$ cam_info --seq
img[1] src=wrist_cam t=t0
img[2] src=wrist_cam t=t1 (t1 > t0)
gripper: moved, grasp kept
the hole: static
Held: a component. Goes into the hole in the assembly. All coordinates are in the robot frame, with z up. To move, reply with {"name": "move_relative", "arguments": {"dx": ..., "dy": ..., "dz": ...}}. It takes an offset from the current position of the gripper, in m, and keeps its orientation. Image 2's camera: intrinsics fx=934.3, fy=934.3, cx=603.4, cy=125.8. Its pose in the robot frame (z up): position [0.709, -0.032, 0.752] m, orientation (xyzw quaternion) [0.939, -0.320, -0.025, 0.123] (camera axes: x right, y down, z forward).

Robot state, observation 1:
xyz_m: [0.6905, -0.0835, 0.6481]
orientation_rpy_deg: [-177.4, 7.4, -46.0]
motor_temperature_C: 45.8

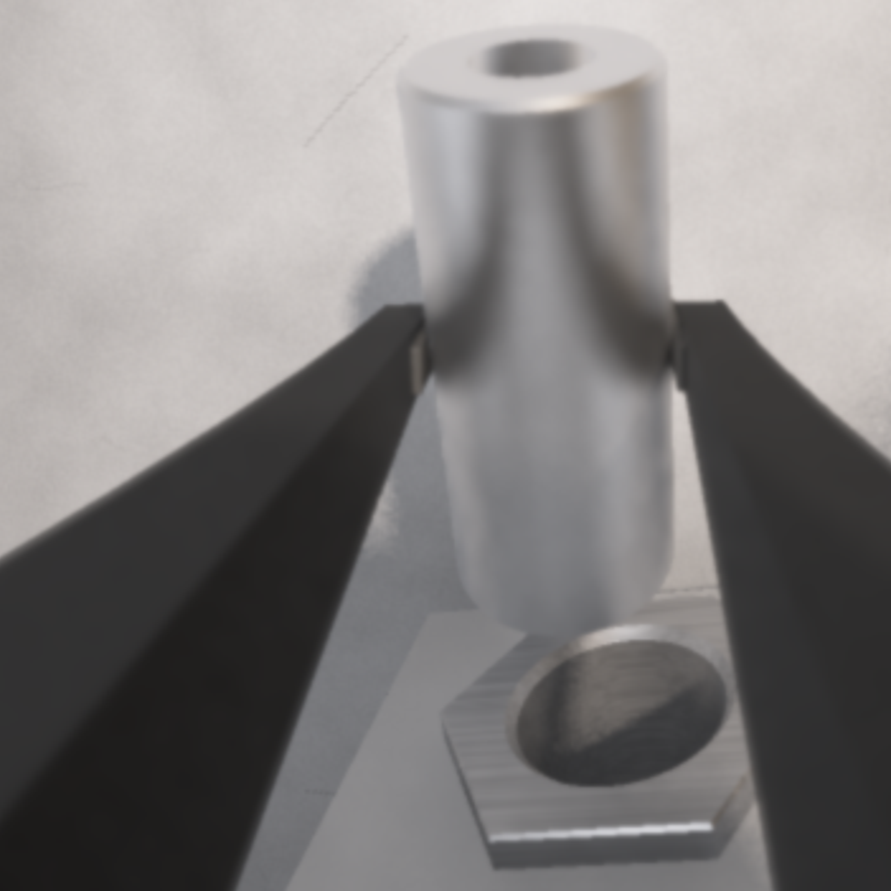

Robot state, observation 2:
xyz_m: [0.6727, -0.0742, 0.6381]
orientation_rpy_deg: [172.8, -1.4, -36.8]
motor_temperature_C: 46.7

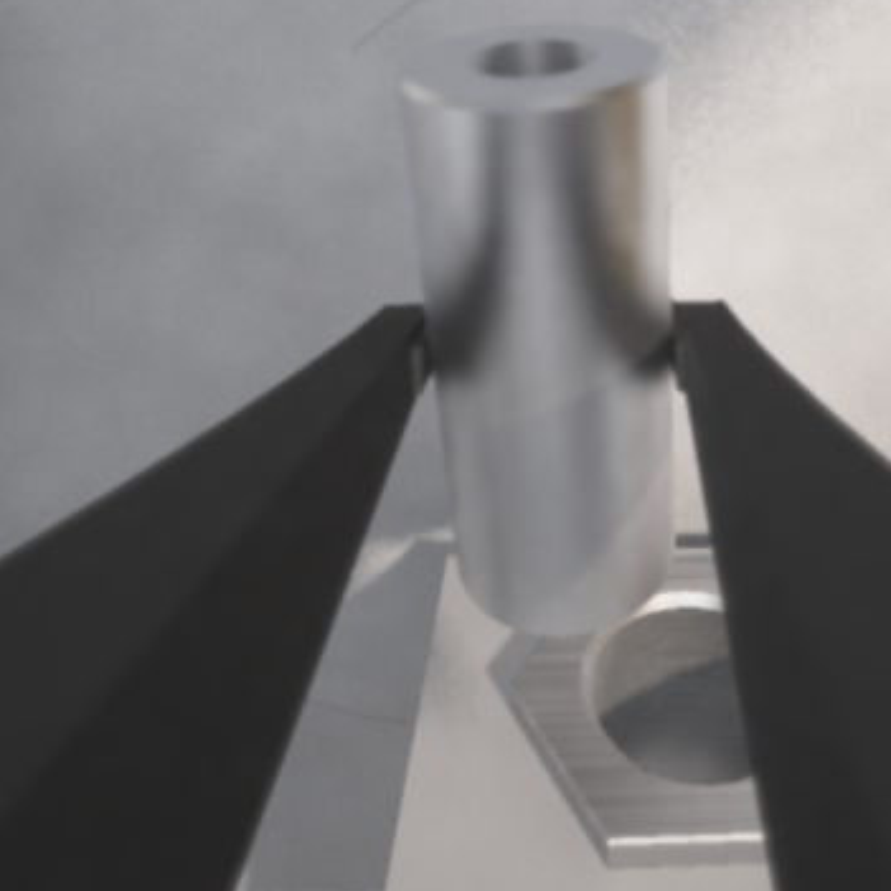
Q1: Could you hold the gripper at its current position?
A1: {"name": "move_relative", "arguments": {"dx": 0.0000, "dy": 0.0000, "dz": 0.0000}}
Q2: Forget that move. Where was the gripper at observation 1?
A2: [0.6905, -0.0835, 0.6481]
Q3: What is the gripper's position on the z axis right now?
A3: 0.6381 m
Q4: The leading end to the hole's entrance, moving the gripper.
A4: {"name": "move_relative", "arguments": {"dx": 0.0009, "dy": -0.0285, "dz": 0.0004}}
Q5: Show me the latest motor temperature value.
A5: 46.7 C
